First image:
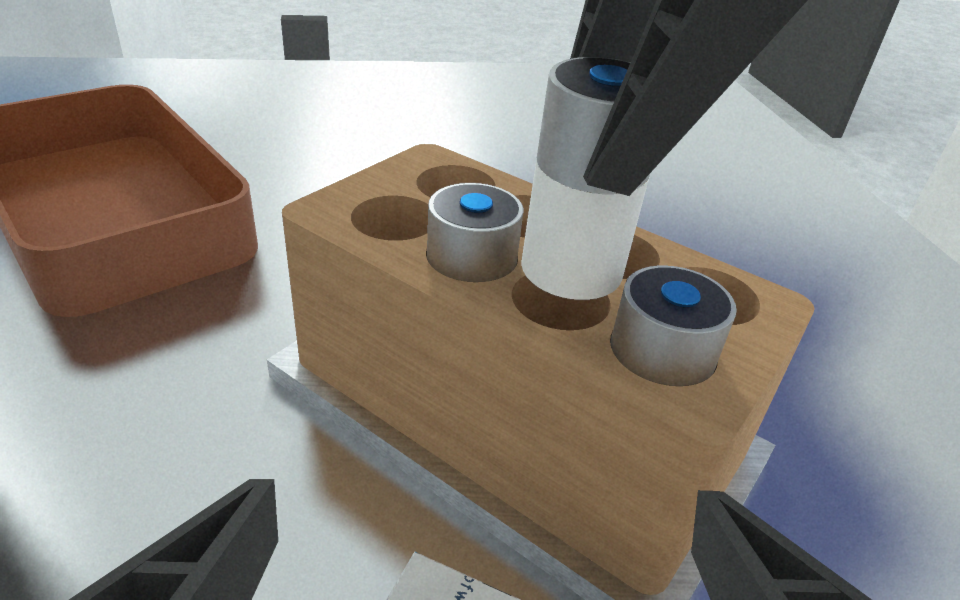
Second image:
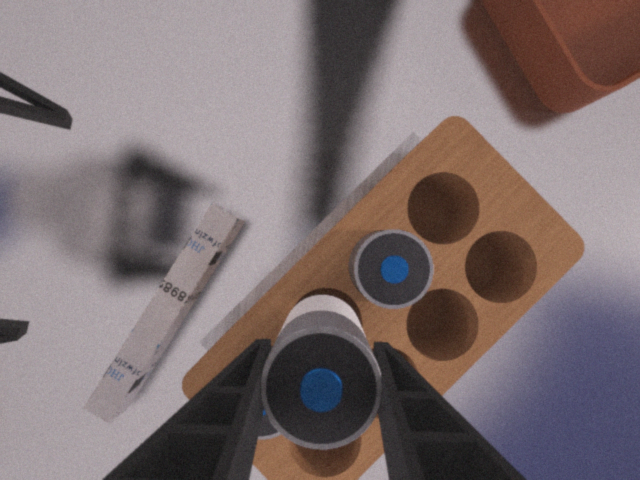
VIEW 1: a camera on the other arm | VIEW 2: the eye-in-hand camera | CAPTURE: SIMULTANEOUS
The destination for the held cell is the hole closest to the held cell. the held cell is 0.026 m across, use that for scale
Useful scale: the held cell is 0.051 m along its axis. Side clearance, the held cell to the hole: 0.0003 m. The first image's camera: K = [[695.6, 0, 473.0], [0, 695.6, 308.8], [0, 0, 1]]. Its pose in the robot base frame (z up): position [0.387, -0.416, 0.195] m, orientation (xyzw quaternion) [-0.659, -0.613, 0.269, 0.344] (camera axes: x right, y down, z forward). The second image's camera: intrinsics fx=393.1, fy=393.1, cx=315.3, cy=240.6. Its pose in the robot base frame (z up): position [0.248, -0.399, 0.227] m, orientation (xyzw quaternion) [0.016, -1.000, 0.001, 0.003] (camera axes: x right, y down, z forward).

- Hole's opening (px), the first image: (560, 298)
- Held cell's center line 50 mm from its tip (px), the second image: (321, 388)
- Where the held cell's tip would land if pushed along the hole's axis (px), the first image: (565, 302)
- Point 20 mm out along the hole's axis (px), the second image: (328, 337)
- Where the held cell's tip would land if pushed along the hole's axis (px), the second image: (321, 326)
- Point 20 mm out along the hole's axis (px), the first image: (572, 235)
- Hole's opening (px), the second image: (326, 324)
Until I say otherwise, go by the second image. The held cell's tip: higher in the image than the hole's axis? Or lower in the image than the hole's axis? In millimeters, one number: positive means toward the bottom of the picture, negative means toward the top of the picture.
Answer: 1
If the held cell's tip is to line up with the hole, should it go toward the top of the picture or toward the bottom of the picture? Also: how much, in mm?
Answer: Up, 1 mm
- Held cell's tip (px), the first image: (571, 268)
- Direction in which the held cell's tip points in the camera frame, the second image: [0.02, 0.00, 1.00]
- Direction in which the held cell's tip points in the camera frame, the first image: [-0.07, 0.77, 0.64]
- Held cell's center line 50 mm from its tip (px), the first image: (610, 78)
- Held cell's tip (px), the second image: (322, 333)
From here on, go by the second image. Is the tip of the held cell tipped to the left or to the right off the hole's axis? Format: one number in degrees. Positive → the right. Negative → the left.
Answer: 2
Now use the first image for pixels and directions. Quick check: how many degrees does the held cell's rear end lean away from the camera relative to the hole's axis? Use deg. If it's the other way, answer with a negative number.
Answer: -1
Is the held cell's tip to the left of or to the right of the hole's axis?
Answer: Right
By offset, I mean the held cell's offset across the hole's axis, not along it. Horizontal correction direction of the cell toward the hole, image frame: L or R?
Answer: L
